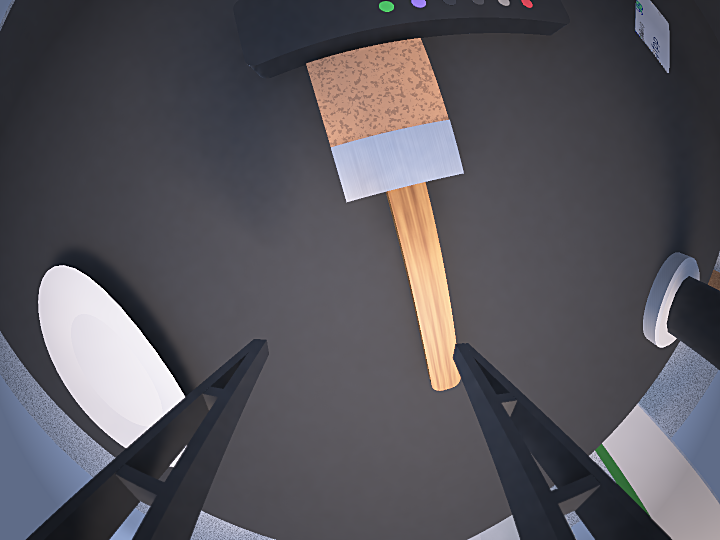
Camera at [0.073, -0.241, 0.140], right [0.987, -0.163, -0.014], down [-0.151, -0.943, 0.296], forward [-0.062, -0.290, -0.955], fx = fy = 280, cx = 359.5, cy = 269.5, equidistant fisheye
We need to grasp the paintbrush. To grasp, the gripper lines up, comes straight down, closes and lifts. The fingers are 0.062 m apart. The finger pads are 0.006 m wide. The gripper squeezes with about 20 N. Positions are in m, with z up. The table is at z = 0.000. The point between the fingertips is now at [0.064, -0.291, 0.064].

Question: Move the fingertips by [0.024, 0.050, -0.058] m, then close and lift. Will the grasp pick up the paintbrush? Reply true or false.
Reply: true

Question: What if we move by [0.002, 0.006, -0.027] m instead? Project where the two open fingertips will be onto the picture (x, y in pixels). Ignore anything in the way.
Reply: [288, 298] and [439, 301]

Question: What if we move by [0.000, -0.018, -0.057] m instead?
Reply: [309, 316] and [424, 318]

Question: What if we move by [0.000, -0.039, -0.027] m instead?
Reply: [309, 382] and [438, 383]

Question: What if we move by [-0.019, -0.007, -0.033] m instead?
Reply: [257, 325] and [392, 330]
